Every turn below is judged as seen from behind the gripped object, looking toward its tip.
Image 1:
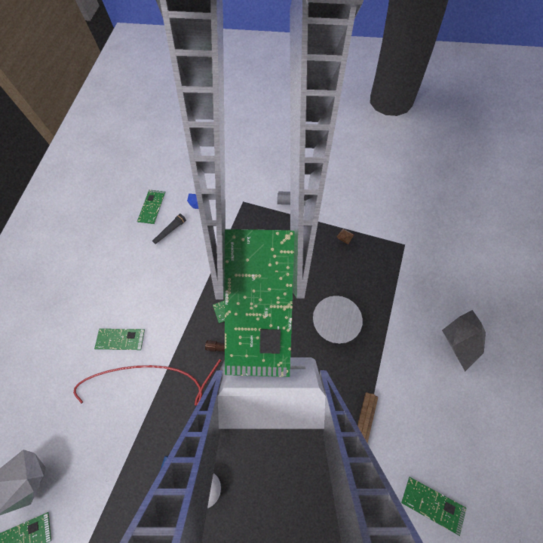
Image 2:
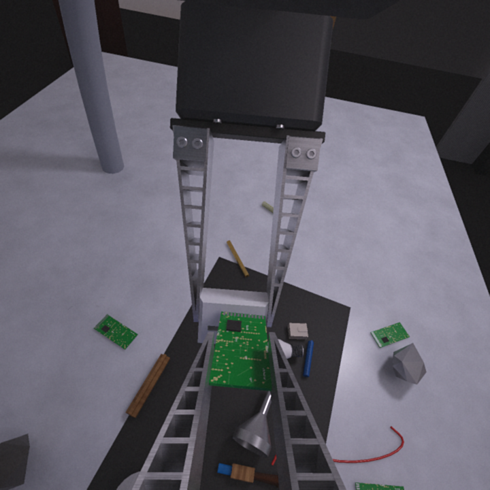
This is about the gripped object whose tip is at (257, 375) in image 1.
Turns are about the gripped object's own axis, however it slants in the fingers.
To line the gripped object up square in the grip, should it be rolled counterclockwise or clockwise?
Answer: Counterclockwise

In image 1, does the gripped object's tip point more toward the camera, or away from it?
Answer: Away
